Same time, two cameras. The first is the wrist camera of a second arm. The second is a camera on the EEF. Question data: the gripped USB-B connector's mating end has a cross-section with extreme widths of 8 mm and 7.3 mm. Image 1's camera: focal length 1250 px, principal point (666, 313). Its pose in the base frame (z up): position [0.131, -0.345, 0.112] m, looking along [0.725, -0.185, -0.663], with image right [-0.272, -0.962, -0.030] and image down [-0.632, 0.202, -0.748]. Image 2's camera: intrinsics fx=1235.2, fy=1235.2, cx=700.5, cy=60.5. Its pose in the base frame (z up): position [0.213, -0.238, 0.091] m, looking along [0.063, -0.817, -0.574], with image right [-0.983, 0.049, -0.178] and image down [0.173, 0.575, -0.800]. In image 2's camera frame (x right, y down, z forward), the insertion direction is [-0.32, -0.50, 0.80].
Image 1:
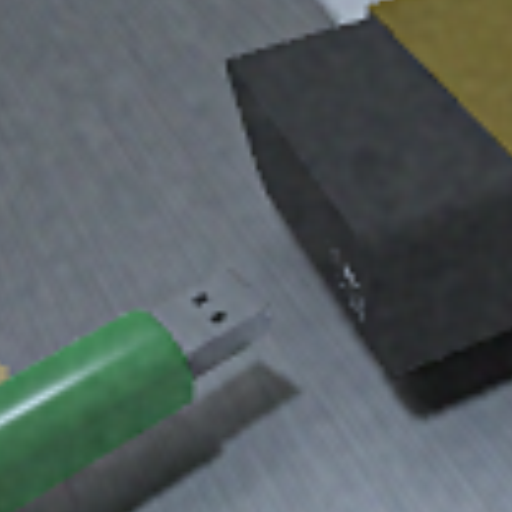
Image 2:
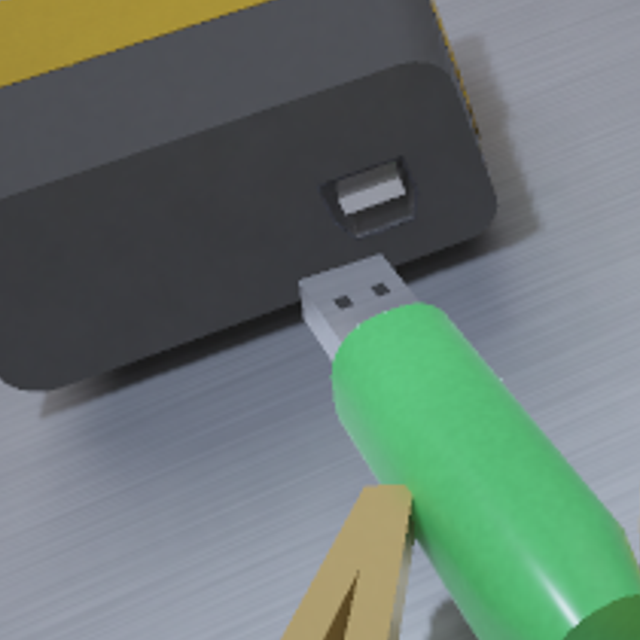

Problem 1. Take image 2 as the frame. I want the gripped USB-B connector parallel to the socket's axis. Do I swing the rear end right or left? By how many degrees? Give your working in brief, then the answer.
Tip at (343, 297)
30 mm back along its center line: (484, 491)
If it were straight, that would be at (378, 554)
The difference has a component of 115.0 px right
At about 13.45 px/mm, that's 115.0 / 13.45 = 8.6 mm
Its rear end leans asin(8.6 / 30) = 17° that way, so its tip points left
So: Left, 17°
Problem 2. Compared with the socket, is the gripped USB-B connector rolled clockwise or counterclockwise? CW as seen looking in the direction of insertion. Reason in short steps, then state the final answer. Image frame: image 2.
Across its tip, its midline runs from (302, 311) to (382, 283)
Matched to the socket, that would run from (304, 319) to (380, 275)
So it's rolled about 15° clockwise
So: Clockwise
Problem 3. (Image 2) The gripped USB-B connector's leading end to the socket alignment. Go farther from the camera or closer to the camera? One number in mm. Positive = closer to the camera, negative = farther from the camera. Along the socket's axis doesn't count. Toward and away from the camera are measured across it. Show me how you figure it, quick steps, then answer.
Image 2: tip at (343, 297), socket at (373, 200)
Image 1: tip at (251, 304), socket at (347, 283)
Let g be the gap along the axis, d the offset away from image 2's camera, and s the offset to the right in image 2
s ≈ -4.3 mm
In image 2 it looks 8.5 mm out along the axis: 0.6 g + 0.8 d + 0.02 s = 8.5
In image 1 it looks 11.8 mm out along the axis: 0.99 g + 0.13 d - 0.11 s = 11.8
Solving: g = 11.1 mm, d = 2.4 mm
So: 2.4
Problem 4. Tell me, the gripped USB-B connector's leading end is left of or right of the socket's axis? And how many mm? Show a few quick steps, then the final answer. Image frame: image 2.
Tip at (343, 297), socket at (373, 200)
Gap along the axis ≈ 11.2 mm
Pushed straight in, it lands at (333, 226)
Its miss has a component of 43.1 px left
Scale that way ≈ 10.11 px/mm
Offset = 43.1 / 10.11 = 4.3 mm
So: Left, 4.3 mm
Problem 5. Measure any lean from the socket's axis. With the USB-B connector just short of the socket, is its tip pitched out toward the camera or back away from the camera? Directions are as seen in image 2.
Back away from the camera
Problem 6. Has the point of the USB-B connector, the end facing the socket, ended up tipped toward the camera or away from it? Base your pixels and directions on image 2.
Away from it
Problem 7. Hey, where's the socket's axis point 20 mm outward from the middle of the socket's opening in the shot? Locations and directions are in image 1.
(188, 344)
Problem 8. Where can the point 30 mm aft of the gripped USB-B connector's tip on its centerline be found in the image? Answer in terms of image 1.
(23, 437)
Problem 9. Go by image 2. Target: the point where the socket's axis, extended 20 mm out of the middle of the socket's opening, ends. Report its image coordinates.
(397, 332)
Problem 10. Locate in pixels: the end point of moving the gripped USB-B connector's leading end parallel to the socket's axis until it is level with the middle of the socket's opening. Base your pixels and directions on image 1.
(336, 272)
